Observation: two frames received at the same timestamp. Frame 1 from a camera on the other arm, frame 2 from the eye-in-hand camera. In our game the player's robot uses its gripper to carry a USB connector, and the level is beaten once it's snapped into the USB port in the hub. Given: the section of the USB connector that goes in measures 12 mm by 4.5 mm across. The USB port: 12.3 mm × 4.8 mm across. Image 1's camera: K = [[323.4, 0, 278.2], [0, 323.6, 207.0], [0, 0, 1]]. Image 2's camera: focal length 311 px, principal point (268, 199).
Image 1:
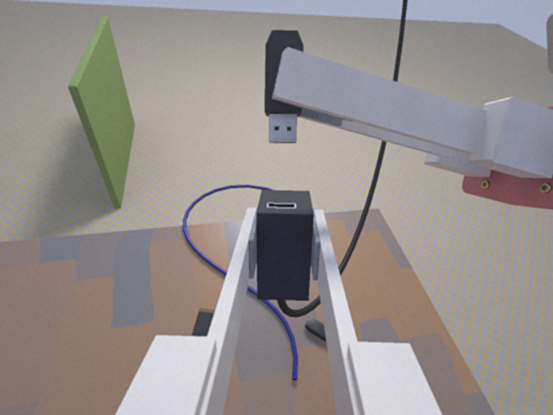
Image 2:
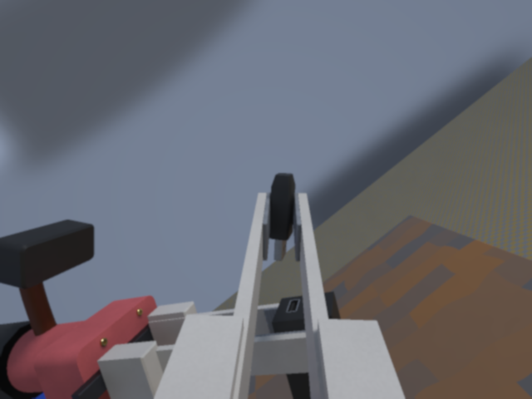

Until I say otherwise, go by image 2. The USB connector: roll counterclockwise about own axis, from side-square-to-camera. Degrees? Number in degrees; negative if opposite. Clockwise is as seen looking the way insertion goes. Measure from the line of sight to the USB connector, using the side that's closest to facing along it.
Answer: -11
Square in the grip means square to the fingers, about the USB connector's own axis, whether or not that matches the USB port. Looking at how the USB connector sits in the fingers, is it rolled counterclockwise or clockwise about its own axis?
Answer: clockwise
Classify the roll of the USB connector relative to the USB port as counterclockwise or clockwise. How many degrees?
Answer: 0 deg
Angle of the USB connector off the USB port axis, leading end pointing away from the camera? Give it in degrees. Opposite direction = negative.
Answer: 5
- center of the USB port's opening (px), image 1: (281, 205)
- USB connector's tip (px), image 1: (282, 142)
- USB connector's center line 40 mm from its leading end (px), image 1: (284, 47)
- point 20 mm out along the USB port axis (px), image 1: (282, 163)
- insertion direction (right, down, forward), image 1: [-0.02, 0.93, 0.38]
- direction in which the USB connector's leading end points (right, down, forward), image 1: [-0.02, 1.00, 0.07]
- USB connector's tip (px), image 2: (280, 256)
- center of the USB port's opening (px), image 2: (293, 305)
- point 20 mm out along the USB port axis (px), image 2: (284, 272)
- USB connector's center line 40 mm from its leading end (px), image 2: (283, 184)
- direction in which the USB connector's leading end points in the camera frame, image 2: [-0.04, 0.98, 0.20]
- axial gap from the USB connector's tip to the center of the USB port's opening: 29.2 mm
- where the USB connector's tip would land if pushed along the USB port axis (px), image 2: (293, 305)
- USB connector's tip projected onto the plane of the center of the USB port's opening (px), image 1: (281, 205)
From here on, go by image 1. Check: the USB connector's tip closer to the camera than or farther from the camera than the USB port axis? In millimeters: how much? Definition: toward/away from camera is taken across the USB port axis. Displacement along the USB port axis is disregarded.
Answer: 0.0 mm
